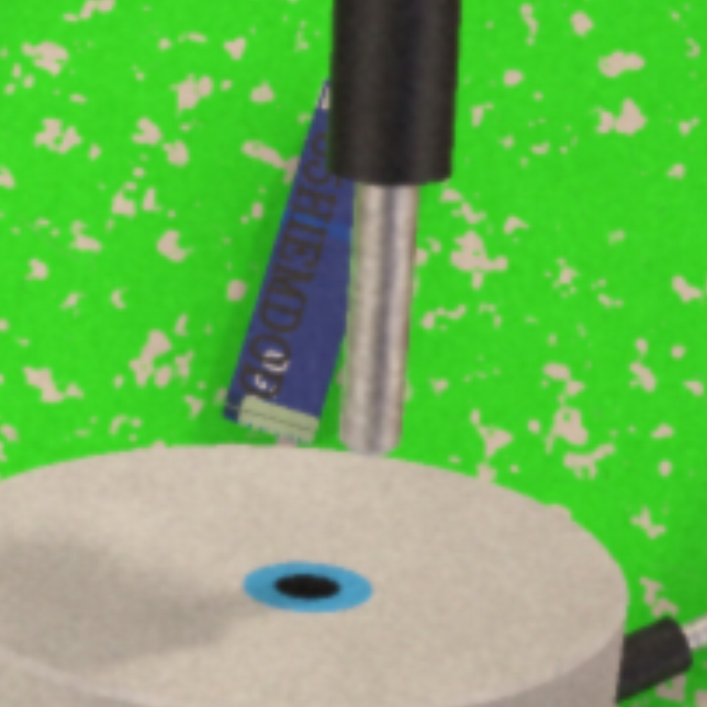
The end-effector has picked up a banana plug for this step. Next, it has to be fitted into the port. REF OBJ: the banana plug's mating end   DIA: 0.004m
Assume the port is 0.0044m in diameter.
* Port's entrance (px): (307, 587)
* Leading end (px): (369, 448)
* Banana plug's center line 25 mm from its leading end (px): (394, 56)
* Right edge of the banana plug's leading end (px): (390, 449)
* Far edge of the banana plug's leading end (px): (369, 440)
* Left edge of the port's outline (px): (273, 584)
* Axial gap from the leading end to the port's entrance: 8.9 mm
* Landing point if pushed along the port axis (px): (359, 579)
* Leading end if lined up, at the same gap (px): (316, 454)
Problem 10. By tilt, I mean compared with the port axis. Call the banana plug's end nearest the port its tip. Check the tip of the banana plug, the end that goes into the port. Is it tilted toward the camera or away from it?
Away from it
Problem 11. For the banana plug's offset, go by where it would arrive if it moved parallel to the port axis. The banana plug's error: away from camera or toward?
Away from the camera.
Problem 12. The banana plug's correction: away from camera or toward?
Toward the camera.
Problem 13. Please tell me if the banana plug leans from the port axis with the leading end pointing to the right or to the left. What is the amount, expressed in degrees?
Left, 0.7°
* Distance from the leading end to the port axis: 3.8 mm
